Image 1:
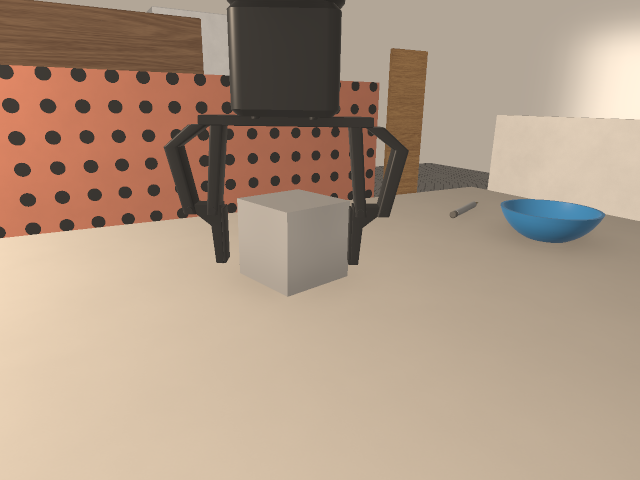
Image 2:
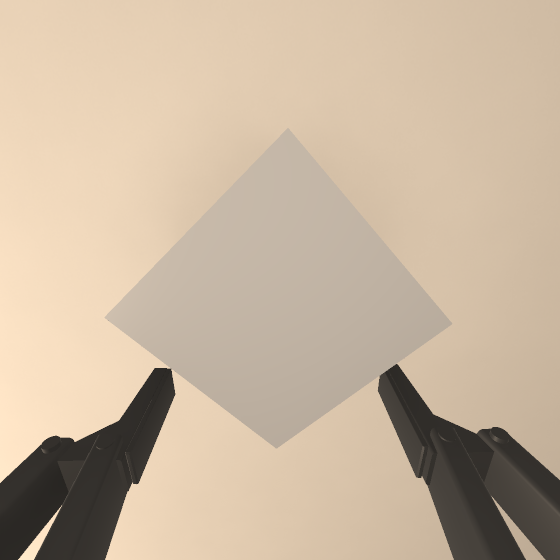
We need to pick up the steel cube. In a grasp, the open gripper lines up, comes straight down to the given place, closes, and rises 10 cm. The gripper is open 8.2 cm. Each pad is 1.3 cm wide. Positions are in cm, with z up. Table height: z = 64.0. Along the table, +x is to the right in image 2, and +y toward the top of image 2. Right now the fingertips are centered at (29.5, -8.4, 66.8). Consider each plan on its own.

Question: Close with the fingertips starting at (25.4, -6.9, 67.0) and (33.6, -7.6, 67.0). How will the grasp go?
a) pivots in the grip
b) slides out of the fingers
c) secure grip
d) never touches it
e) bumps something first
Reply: b

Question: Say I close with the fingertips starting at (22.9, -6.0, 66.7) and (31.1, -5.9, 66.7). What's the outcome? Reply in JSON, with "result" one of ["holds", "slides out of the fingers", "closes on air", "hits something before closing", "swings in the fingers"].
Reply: {"result": "hits something before closing"}

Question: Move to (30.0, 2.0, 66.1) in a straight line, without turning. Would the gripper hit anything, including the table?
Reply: Yes
